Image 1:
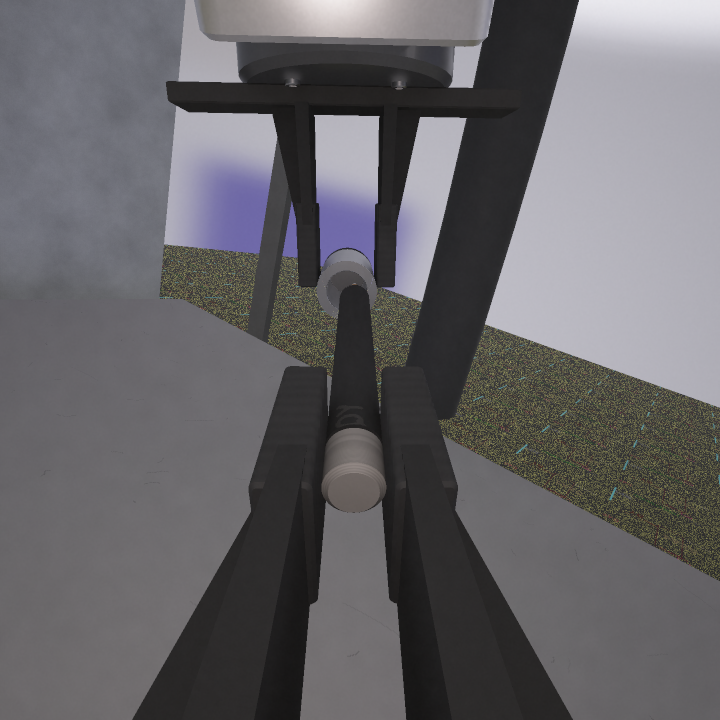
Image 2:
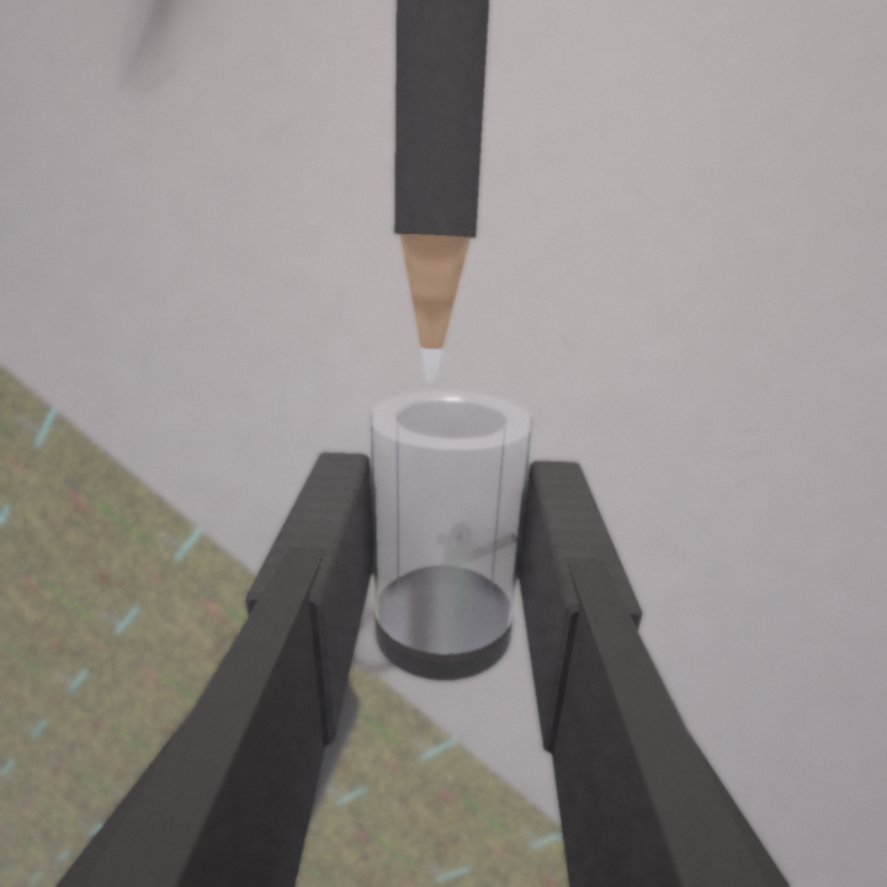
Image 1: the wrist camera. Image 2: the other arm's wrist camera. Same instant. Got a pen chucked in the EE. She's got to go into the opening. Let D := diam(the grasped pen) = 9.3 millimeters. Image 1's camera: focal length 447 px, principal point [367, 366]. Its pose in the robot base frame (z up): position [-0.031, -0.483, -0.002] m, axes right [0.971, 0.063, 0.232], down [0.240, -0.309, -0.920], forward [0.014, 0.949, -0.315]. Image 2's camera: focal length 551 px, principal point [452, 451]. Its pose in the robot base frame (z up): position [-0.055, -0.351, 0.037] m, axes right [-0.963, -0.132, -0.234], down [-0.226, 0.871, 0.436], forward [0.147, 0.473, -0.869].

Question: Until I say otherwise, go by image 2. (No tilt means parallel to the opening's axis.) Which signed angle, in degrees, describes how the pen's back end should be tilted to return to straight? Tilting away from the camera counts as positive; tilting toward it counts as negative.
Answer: -5°
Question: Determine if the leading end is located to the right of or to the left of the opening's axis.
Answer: left
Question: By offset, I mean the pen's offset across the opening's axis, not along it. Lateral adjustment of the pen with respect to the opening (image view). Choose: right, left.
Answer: Right
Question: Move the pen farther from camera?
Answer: Yes
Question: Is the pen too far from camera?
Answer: No
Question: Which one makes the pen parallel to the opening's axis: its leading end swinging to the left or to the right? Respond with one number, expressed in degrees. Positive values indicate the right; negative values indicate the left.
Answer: +1
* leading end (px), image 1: [354, 284]
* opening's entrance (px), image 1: [346, 291]
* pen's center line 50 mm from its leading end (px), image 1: [354, 341]
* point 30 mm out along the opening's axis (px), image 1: [345, 313]
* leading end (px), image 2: [430, 381]
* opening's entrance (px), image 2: [451, 416]
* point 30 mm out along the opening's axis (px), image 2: [461, 164]
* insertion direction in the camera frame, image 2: [-0.04, 0.91, 0.41]
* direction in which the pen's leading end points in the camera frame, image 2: [-0.05, 0.94, 0.34]
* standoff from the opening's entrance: 0.60 cm
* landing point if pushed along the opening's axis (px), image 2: [429, 426]
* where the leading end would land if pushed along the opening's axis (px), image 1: [354, 280]
